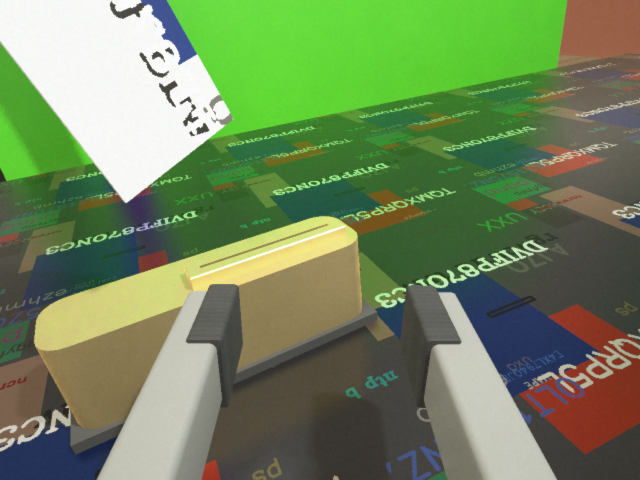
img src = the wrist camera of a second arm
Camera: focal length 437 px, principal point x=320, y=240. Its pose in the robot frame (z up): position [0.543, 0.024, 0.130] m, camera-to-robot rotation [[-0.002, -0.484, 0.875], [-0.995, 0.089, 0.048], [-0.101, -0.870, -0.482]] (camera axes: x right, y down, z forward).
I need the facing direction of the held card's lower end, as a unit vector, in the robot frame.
[0.06, -0.32, -0.95]
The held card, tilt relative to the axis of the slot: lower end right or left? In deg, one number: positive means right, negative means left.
+19
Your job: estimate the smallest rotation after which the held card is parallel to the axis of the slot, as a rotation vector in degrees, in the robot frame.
[18, 3, 0]
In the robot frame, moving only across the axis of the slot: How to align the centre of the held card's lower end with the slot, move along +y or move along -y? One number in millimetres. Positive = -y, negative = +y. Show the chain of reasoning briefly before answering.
Move right ≈ 22.4 mm, along [0.26, -0.97, 0.00]
Move to the far side ≈ -0.9 mm, along [0.97, 0.26, 0.00]
y: 22.4 × -0.97 + -0.9 × 0.26 = -22.0 mm
Answer: +22.0
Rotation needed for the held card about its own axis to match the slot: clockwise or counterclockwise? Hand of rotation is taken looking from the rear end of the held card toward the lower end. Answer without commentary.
Clockwise
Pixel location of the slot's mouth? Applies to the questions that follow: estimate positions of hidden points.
x=267, y=244
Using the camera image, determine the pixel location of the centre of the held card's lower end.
x=185, y=156
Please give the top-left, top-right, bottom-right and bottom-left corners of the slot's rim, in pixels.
x=200, y=265, x=325, y=223, x=327, y=225, x=202, y=267
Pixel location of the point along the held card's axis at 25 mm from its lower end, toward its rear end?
x=140, y=88
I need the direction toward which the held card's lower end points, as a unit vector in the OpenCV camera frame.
[0.41, 0.77, 0.49]
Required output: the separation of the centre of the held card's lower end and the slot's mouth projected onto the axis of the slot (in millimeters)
39.9
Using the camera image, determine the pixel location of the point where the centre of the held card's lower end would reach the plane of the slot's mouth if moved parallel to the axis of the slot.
x=210, y=255
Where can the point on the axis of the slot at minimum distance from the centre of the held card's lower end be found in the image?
x=249, y=146
